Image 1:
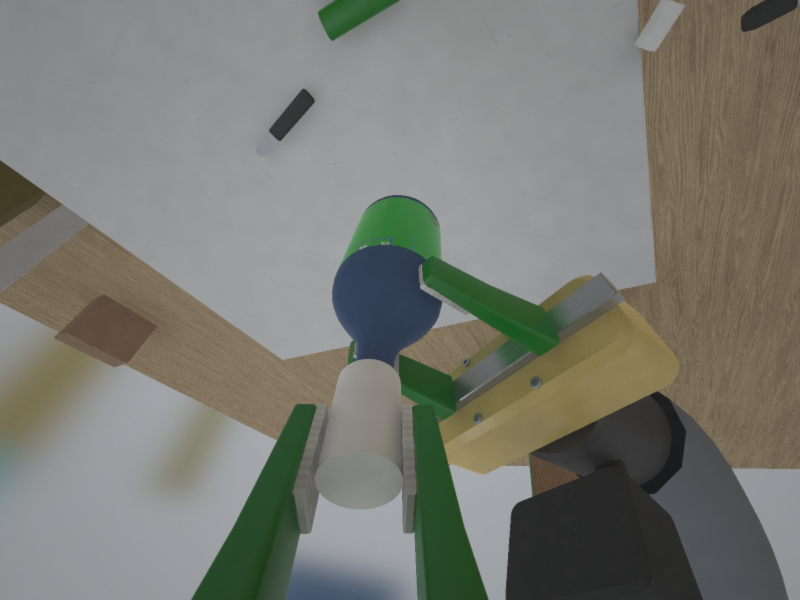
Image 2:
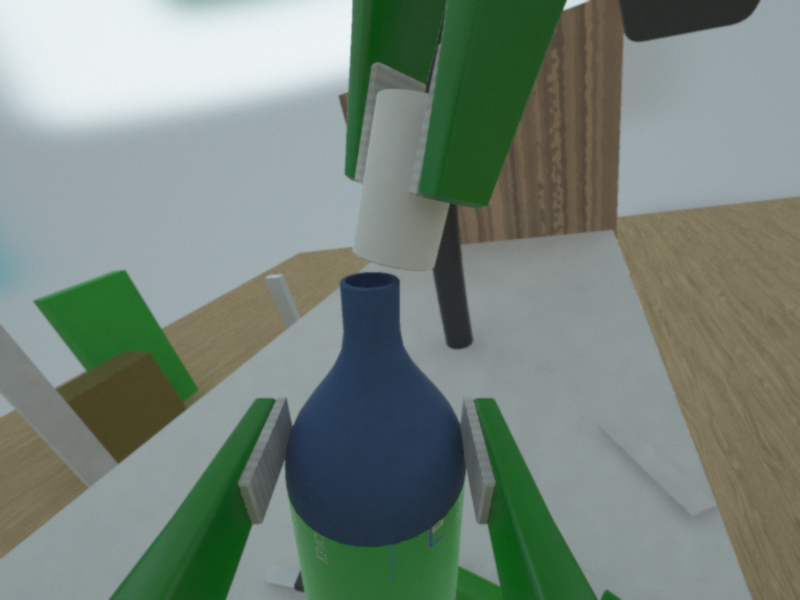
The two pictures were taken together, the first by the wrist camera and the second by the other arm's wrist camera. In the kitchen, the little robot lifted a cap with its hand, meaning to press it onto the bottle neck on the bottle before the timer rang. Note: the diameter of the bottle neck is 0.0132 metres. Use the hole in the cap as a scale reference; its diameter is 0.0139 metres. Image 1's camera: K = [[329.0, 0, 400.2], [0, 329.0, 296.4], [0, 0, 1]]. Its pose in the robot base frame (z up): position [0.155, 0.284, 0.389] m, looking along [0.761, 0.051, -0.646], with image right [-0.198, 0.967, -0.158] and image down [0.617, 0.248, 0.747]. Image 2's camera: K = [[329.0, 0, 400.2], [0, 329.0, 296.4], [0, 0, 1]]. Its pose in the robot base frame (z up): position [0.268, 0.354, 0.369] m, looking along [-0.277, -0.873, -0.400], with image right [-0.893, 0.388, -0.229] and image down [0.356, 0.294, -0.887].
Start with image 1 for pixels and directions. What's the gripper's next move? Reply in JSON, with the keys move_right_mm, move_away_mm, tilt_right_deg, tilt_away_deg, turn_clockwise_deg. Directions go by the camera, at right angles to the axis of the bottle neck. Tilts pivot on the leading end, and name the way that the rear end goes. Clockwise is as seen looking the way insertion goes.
{"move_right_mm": 0.5, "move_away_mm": 6.0, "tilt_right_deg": -3, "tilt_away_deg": 12, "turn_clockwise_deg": 0}

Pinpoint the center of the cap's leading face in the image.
(369, 384)

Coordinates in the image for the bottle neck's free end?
(370, 386)

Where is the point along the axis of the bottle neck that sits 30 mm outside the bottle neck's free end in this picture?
(351, 486)

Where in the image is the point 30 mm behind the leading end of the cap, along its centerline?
(359, 478)

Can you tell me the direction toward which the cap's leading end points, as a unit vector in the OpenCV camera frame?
[-0.02, -0.43, 0.90]

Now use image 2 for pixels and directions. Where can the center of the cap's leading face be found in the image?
(393, 258)

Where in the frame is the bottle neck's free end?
(369, 279)

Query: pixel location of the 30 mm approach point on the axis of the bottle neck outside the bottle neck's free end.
(363, 127)

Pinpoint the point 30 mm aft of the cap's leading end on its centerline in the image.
(423, 110)

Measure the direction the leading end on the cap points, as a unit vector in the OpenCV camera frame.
[-0.20, 0.93, 0.31]

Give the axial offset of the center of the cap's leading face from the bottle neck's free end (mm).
4.0 mm

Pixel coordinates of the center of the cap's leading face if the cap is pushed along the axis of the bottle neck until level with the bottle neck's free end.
(393, 275)

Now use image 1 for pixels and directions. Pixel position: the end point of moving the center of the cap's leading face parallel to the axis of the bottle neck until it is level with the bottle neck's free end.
(371, 373)

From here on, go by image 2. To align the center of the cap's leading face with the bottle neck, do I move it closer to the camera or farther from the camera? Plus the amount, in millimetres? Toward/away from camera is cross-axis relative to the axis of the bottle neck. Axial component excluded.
Closer, 2.7 mm

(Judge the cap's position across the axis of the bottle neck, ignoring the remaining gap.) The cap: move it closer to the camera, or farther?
Closer
